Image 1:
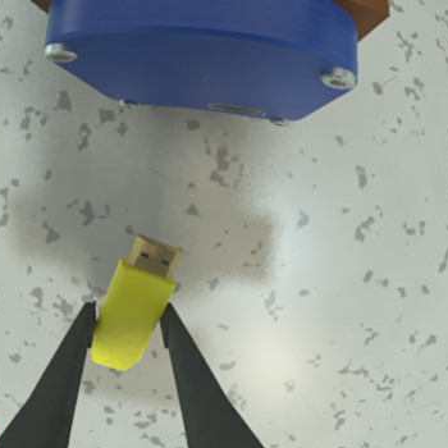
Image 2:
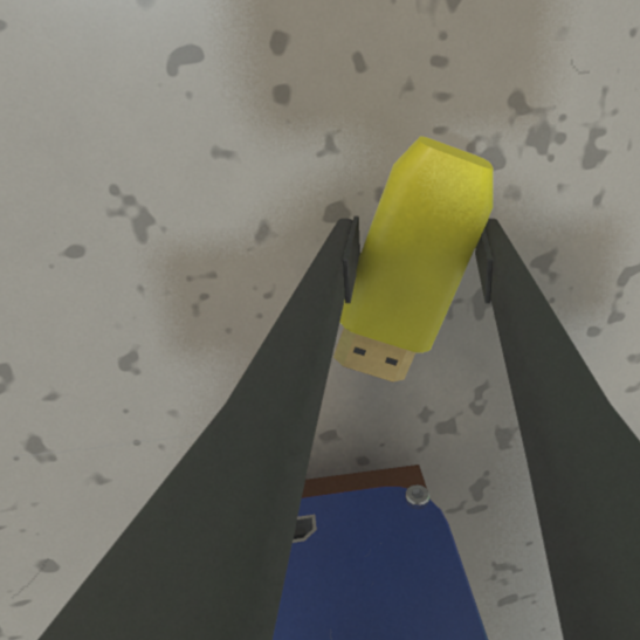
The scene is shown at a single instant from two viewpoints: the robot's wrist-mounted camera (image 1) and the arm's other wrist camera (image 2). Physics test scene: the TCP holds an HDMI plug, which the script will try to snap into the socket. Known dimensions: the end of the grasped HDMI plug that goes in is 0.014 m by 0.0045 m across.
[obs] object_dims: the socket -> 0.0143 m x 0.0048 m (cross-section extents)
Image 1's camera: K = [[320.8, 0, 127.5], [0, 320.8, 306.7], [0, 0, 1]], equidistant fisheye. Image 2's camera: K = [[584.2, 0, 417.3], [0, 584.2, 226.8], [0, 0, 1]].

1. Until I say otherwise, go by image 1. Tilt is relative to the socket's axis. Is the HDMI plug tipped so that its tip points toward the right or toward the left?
Its tip points toward the right.

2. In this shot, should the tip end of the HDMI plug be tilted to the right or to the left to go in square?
It should be tilted to the left.

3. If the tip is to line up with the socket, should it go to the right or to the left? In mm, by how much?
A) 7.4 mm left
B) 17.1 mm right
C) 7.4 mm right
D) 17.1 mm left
B

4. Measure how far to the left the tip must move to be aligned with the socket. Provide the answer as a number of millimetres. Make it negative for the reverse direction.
-17.1

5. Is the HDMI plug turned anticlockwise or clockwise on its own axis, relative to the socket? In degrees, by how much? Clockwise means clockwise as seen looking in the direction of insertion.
14.0 degrees clockwise
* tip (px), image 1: (160, 243)
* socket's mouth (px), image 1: (237, 109)
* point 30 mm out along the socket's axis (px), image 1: (225, 214)
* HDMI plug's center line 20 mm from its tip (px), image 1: (135, 301)
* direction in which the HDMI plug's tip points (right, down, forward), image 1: [0.35, -0.83, -0.44]
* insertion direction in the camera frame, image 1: [0.08, -0.91, -0.42]
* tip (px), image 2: (368, 368)
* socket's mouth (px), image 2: (278, 532)
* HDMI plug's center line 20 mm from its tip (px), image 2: (405, 277)
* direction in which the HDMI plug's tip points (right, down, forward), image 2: [-0.35, 0.88, 0.32]
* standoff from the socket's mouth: 40.9 mm
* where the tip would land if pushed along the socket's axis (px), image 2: (360, 524)
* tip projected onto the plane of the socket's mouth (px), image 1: (174, 100)
